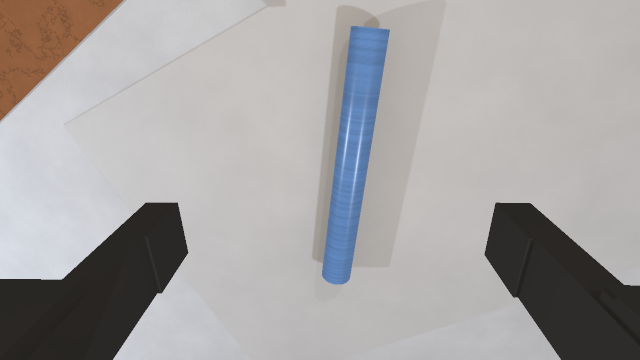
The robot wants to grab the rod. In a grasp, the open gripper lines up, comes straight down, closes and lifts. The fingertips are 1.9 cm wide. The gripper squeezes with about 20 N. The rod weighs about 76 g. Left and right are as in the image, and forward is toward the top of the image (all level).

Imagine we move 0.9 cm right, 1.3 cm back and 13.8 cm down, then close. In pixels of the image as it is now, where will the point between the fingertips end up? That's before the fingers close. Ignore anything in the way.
(345, 139)

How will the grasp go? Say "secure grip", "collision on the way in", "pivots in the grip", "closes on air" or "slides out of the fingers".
secure grip
